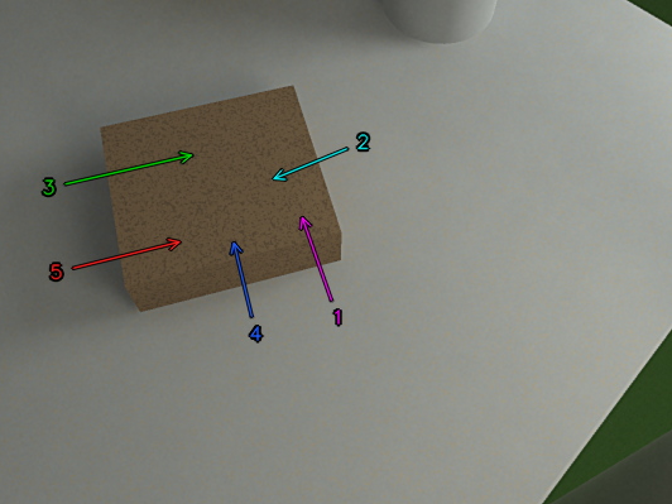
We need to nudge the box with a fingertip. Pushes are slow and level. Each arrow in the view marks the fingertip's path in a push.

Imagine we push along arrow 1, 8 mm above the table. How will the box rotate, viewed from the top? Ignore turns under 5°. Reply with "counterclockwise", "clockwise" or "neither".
counterclockwise
